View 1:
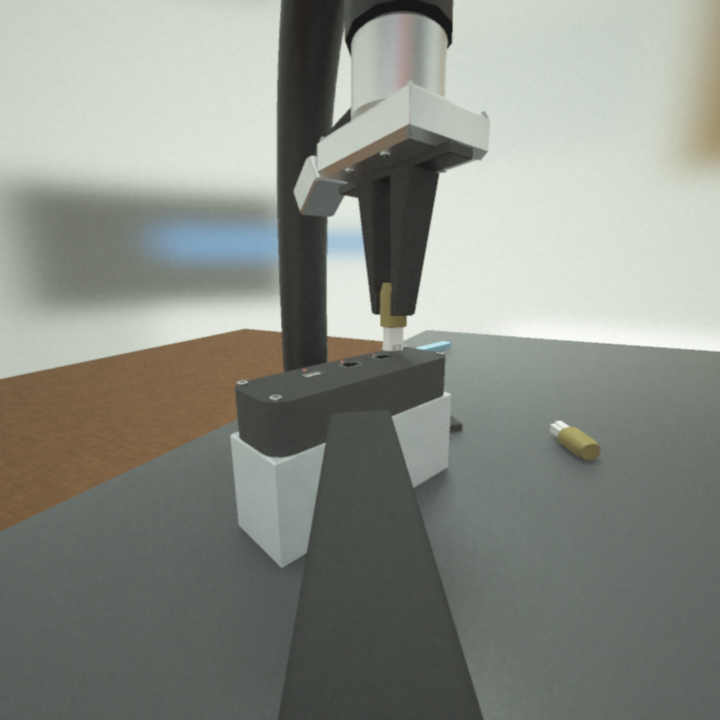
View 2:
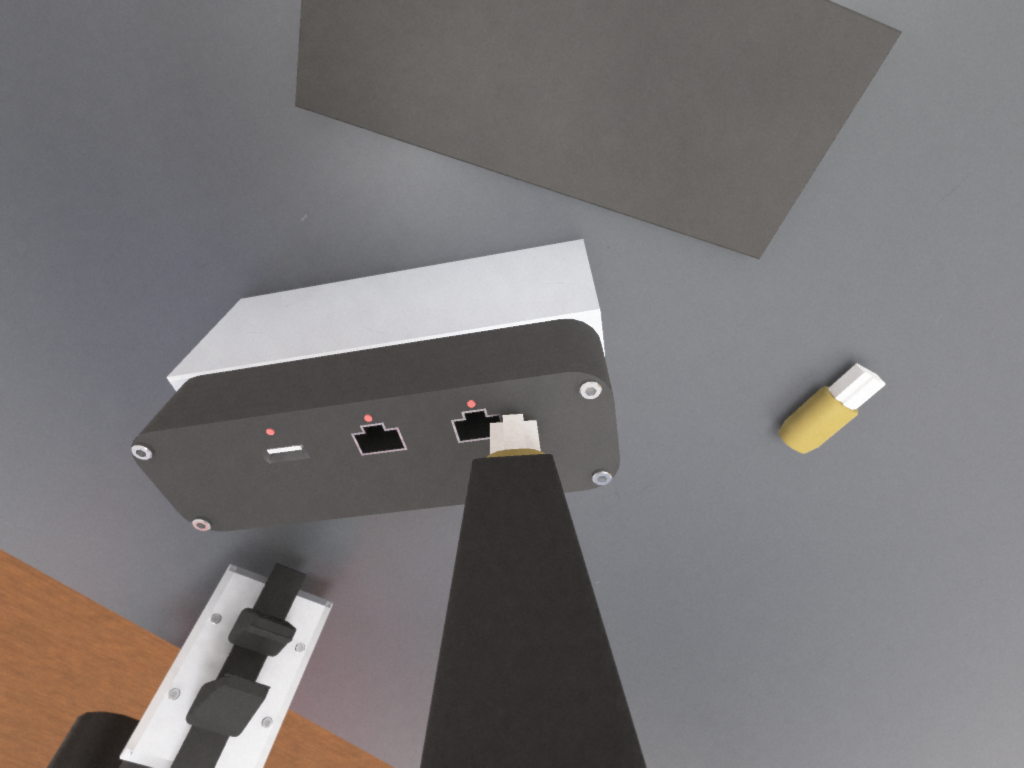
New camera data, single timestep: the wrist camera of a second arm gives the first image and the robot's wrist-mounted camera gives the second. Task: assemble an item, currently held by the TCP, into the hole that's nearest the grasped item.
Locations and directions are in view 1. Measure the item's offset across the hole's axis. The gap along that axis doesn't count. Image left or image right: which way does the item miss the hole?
Image right

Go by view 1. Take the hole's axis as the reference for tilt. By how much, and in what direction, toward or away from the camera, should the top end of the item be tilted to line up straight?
5° toward the camera

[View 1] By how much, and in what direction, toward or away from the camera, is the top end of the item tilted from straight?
5° away from the camera

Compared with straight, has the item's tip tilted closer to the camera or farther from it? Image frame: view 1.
Closer to the camera.

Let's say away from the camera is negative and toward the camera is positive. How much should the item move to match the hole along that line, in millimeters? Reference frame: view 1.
+6.8 mm

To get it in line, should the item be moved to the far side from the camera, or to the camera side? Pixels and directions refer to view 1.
To the camera side, 6.8 mm.
